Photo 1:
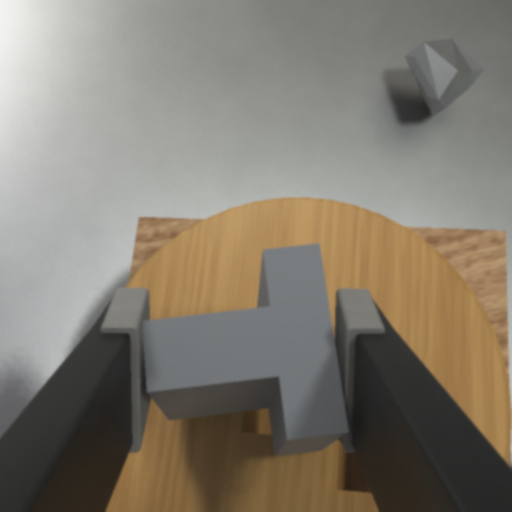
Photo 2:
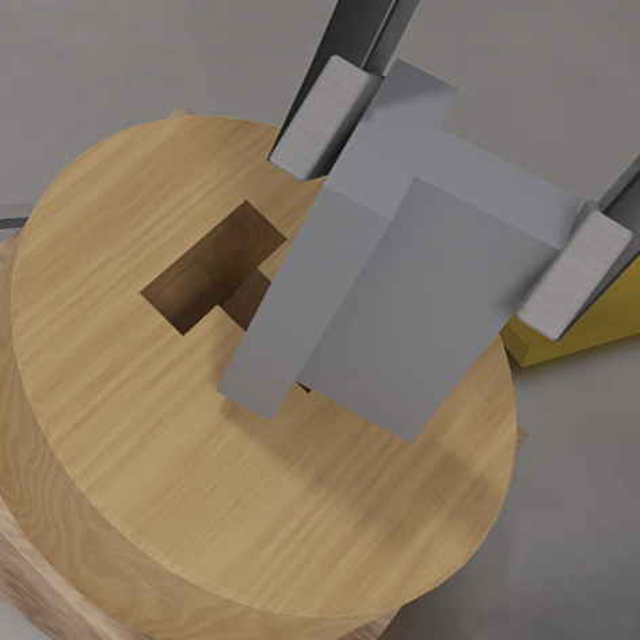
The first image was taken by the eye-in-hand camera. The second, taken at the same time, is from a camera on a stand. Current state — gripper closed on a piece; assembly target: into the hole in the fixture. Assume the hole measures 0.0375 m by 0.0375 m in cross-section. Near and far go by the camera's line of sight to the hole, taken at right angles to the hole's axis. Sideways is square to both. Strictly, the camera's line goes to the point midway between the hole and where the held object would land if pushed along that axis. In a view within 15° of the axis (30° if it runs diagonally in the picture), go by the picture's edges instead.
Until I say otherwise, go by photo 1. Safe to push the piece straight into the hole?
No. Swing the piece's back end 10° left, pivoting on its tip. Turn it 12° clockwise, as seen from its back end. Shift the piece 19 mm right and 6 mm down in the image. Then slide it straight in.
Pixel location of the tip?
[238, 384]
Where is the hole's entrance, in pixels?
[315, 409]
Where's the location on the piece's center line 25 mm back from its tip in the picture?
[239, 369]
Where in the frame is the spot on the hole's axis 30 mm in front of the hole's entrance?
[302, 390]
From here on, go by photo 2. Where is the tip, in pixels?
[335, 372]
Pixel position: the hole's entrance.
[260, 308]
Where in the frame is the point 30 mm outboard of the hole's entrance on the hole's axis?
[332, 231]
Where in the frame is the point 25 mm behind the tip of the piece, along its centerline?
[385, 295]
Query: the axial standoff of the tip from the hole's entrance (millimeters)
7
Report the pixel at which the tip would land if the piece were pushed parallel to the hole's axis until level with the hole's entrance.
[319, 386]
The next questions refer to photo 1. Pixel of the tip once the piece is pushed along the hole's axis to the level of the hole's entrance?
[243, 388]
